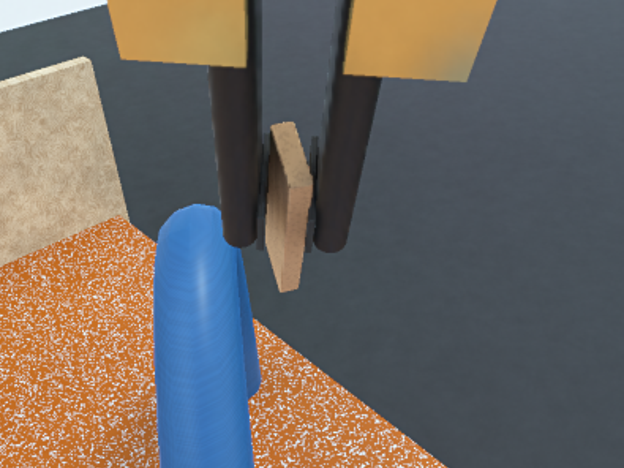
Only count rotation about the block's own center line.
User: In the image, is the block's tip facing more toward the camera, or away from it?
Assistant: Away
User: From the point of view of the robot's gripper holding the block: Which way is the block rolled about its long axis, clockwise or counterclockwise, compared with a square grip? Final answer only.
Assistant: Counterclockwise
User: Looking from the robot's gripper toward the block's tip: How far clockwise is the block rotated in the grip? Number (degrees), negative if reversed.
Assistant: -18.1
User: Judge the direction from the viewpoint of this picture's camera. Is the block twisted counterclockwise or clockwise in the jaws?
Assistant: Counterclockwise
